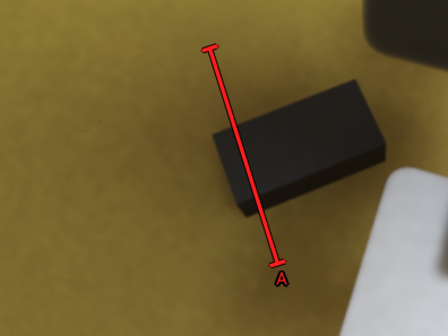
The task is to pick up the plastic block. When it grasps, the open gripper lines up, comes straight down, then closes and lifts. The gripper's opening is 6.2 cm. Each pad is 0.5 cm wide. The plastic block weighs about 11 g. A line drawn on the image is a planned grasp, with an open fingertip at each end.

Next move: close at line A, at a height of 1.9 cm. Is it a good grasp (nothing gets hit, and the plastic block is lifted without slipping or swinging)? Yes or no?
No
